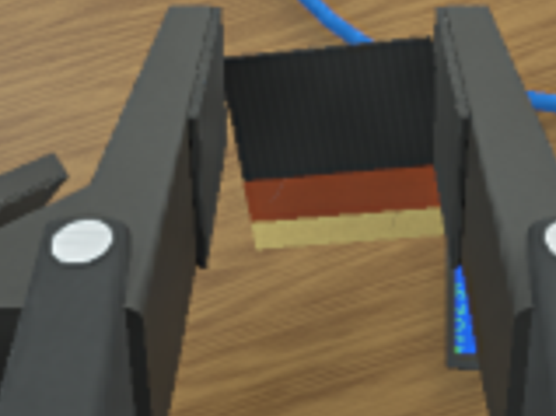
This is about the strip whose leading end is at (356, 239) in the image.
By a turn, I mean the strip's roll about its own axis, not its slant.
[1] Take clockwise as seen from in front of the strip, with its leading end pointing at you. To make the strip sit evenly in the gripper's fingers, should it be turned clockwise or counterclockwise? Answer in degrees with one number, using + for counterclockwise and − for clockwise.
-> -5
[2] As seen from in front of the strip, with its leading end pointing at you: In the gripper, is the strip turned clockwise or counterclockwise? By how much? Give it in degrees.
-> 5° counterclockwise
